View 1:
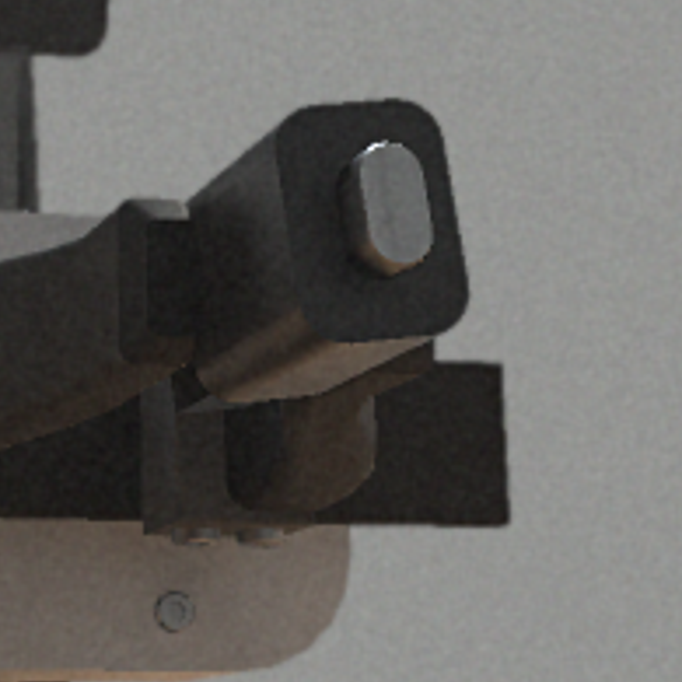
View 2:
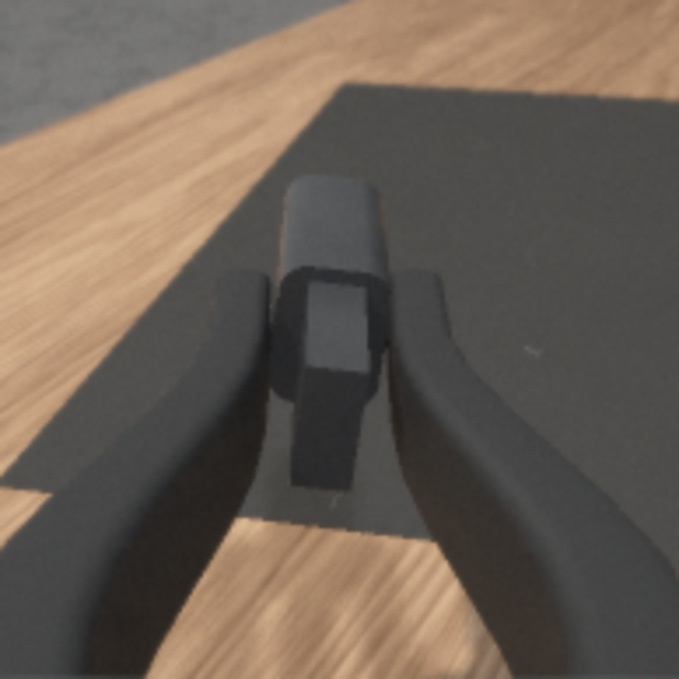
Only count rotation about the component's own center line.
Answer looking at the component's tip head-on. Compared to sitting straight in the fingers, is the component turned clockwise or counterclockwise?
counterclockwise
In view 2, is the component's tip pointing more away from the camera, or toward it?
away
